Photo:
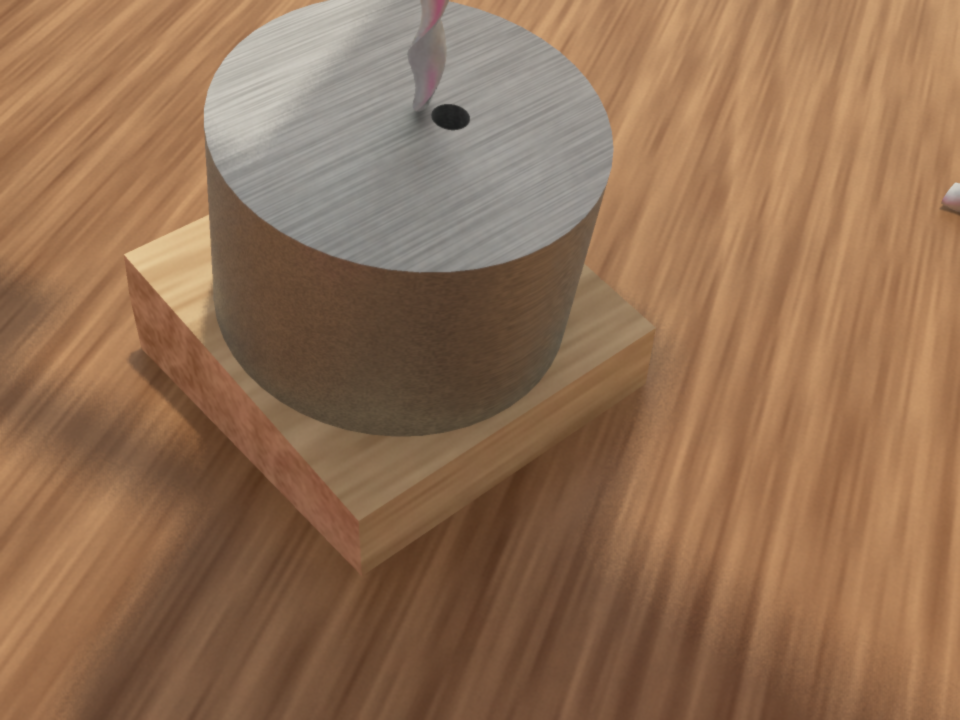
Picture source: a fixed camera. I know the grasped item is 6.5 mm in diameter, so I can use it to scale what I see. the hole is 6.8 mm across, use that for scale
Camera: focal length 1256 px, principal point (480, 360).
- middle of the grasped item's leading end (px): (422, 99)
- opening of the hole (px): (450, 117)
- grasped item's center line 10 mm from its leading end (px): (426, 54)
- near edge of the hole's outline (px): (449, 130)
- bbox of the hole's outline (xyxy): [431, 104, 470, 130]
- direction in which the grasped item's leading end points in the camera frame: [-0.11, 0.58, 0.81]
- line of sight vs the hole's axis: 49.5 degrees
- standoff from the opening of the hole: 1.4 mm

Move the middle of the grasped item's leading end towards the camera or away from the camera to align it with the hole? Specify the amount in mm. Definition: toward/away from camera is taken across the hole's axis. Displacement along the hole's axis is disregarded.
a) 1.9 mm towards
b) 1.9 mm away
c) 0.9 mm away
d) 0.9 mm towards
a

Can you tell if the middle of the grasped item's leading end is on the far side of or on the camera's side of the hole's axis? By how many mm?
1.9 mm to the far side

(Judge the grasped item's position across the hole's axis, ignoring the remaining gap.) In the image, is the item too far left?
Yes

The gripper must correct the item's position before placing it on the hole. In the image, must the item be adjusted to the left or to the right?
To the right

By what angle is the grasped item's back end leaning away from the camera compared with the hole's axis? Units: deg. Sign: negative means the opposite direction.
-3.0

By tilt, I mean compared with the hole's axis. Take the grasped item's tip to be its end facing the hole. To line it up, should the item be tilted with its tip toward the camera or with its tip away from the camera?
Tilt it 3.0° with its tip toward the camera.
